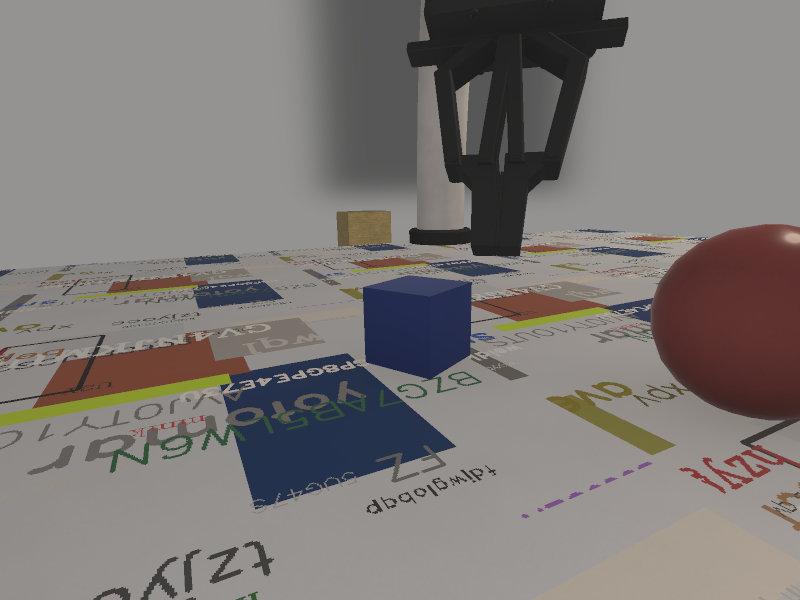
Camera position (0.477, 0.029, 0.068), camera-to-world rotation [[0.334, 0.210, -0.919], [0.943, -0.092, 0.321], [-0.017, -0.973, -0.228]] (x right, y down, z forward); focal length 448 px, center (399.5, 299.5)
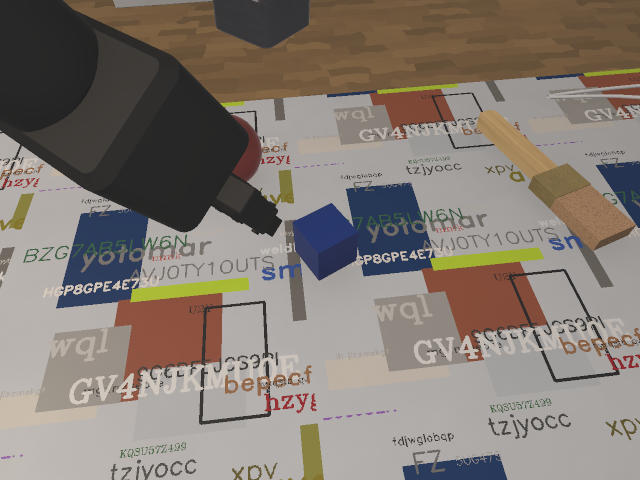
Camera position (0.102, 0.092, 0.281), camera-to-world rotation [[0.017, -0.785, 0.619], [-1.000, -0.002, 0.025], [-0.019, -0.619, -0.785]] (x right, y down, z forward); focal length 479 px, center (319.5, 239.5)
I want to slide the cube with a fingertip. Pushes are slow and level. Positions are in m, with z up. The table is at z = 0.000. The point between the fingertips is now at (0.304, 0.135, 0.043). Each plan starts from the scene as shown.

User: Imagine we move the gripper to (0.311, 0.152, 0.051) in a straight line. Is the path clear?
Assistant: Yes

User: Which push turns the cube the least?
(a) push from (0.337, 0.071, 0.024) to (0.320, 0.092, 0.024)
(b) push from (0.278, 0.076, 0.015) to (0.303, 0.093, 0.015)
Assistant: (b)

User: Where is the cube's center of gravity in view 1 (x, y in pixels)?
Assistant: (418, 322)
